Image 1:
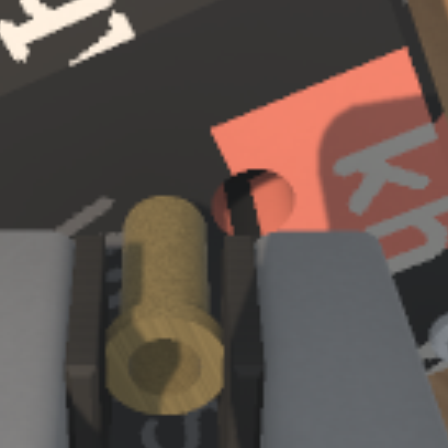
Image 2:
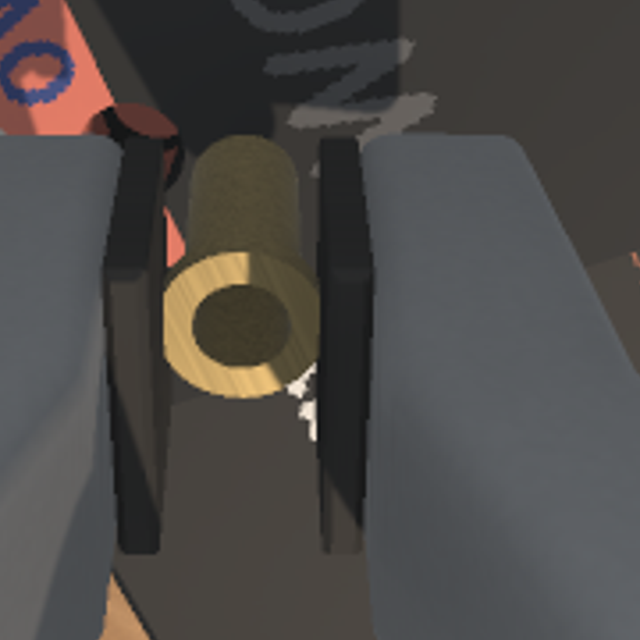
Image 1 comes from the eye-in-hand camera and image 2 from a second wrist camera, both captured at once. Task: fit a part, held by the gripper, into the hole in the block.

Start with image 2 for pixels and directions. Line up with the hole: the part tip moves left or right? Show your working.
Tip at (244, 183), hole at (131, 153)
Gap along the axis ≈ 3.7 mm
Pushed straight in, it lands at (249, 161)
Its miss has a component of 115.5 px right
Scale that way ≈ 14.66 px/mm
Offset = 115.5 / 14.66 = 7.9 mm
So: Left

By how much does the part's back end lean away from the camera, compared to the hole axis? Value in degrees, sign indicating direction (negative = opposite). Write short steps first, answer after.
If it were straight, the part would be seen about 24° from end-on
It's seen about 26° from end-on
Its back end leans 26 - 24 = 2° farther from the camera, so its tip points closer to the camera
So: 2

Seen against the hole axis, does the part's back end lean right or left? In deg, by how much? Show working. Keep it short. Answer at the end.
Tip at (244, 183)
10 mm back along its center line: (242, 257)
If it were straight, that would be at (228, 249)
The difference has a component of 15.9 px right
At about 16.55 px/mm, that's 15.9 / 16.55 = 1.0 mm
Its back end leans asin(1.0 / 10) = 6° that way, so its tip points left
So: Right, 6°
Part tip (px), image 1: (164, 231)
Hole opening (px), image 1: (253, 204)
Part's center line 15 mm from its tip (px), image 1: (164, 341)
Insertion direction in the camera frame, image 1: [-0.09, -0.68, 0.73]
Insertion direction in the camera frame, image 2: [0.09, -0.48, 0.88]
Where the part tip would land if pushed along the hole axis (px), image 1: (161, 205)

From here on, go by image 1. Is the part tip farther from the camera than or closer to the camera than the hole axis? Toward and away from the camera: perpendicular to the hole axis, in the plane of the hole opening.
Closer

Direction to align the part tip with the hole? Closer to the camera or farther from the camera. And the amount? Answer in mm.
Farther, 1.8 mm
